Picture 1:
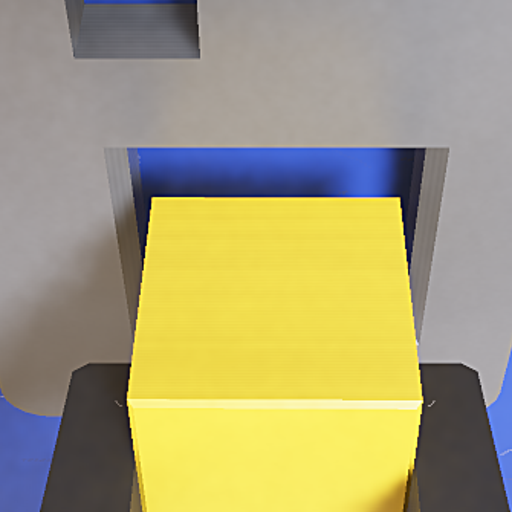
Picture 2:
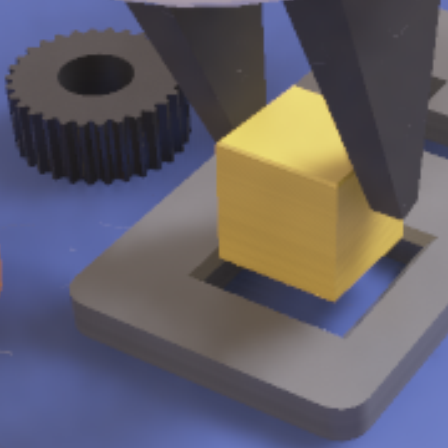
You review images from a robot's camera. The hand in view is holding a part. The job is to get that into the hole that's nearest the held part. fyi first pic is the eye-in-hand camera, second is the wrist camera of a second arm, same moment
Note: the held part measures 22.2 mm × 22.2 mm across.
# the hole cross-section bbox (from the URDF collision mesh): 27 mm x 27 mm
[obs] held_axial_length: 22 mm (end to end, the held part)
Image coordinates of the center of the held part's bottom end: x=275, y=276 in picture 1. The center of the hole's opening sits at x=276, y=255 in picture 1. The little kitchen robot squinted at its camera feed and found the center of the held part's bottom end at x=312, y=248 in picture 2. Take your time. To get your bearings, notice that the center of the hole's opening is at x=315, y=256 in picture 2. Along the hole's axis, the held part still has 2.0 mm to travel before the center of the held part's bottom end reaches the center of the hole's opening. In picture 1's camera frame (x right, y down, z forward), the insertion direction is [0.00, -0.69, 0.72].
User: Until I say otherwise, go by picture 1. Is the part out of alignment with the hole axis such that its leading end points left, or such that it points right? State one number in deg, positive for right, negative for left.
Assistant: 0
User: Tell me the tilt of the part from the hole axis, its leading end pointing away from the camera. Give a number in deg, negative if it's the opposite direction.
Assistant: 4
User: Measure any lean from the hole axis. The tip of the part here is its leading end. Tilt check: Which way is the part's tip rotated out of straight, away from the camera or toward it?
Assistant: The tip is rotated 4° away from the camera.
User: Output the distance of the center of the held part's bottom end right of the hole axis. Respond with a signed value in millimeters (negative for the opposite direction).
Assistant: 0
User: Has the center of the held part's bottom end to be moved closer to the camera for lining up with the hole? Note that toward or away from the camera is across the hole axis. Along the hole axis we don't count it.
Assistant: Yes
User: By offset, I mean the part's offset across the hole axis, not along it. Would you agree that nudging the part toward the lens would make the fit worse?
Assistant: No
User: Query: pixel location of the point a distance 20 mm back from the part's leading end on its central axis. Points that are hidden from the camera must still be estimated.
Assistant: x=274, y=459
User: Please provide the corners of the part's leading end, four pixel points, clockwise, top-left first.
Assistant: x=158, y=197, x=393, y=198, x=379, y=346, x=172, y=346
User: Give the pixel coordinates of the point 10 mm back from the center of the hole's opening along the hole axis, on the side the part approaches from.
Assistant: x=276, y=342
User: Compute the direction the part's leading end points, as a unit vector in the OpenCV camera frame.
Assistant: [0.01, -0.64, 0.77]
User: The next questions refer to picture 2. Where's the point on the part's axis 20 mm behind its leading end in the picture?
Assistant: x=314, y=146
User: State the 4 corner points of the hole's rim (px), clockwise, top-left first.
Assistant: x=202, y=273, x=290, y=189, x=423, y=239, x=342, y=329
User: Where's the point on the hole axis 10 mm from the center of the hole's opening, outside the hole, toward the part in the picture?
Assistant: x=313, y=208
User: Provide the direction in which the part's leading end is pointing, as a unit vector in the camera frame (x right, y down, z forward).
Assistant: [-0.07, 0.77, 0.64]
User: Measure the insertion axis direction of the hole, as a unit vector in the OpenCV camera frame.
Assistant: [-0.04, 0.72, 0.69]
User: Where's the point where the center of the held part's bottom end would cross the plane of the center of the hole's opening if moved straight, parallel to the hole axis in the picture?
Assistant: x=312, y=258
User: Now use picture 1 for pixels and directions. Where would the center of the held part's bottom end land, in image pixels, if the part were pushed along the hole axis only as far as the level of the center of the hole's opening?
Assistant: x=275, y=260
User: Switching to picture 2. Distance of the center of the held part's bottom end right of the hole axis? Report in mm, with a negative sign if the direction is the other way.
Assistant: 0
